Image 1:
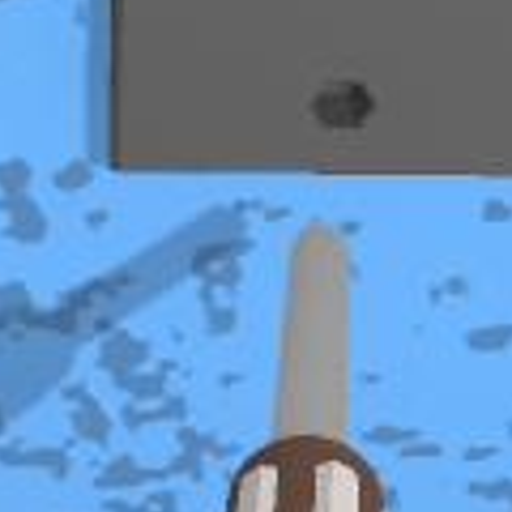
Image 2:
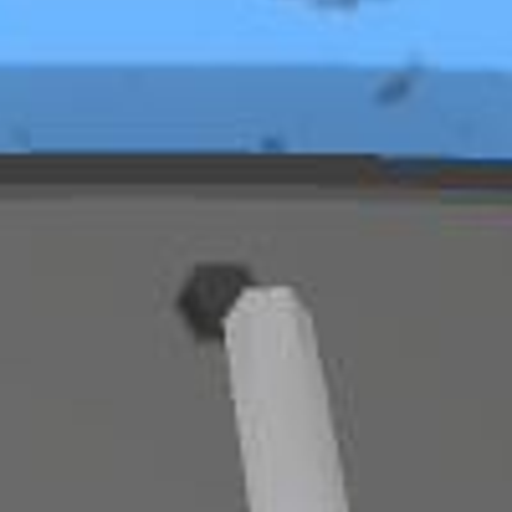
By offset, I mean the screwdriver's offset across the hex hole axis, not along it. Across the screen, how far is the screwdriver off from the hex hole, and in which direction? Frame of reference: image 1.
6.6 mm to the left
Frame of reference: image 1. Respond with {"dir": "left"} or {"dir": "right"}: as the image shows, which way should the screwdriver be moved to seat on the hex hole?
{"dir": "right"}
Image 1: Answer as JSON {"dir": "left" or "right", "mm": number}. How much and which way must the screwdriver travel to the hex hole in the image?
{"dir": "right", "mm": 6.6}
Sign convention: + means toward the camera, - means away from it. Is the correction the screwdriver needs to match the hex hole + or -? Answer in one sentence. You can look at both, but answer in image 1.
The correction is +.
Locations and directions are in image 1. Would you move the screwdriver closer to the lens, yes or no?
Yes
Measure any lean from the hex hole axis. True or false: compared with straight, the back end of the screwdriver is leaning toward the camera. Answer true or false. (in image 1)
true
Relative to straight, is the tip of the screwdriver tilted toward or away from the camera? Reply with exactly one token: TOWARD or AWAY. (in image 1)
AWAY
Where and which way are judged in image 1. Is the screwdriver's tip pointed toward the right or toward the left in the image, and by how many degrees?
Toward the right, 3.0°
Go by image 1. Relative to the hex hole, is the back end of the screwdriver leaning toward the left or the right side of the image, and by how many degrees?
Toward the left side, 3.0 degrees
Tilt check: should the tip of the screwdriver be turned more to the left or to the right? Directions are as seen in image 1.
left
